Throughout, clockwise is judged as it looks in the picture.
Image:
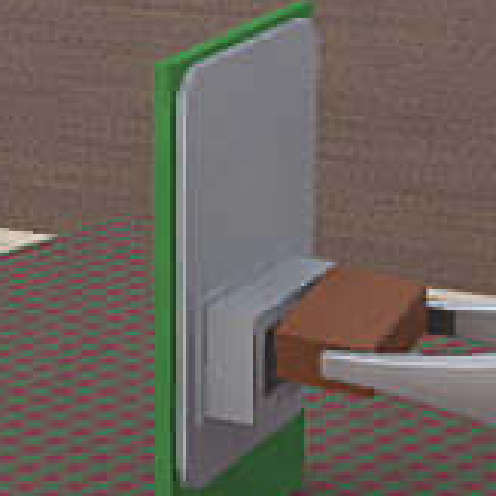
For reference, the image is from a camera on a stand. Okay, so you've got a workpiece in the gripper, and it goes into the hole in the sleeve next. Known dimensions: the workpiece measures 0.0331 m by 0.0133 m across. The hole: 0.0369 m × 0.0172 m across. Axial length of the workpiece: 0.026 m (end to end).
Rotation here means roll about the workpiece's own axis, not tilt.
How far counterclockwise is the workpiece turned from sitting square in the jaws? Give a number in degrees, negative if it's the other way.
13
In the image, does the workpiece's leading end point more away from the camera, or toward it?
Away
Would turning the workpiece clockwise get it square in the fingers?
Yes
